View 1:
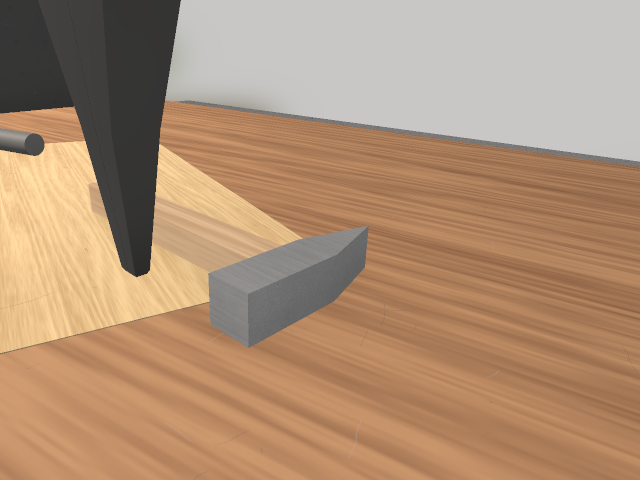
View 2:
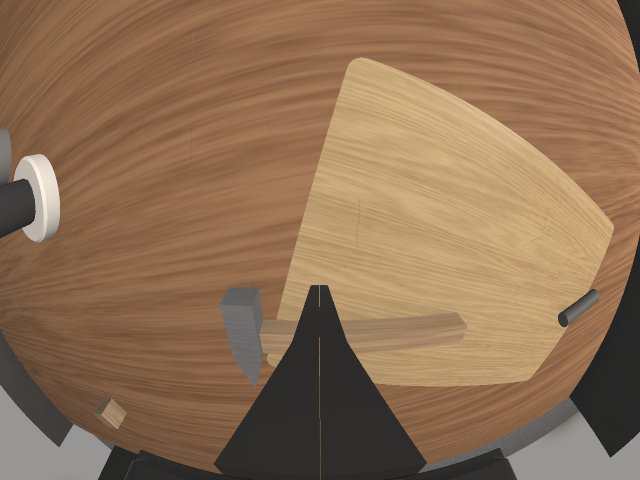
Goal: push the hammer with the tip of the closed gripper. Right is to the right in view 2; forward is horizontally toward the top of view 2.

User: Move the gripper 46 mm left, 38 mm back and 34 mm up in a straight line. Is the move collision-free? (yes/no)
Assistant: yes
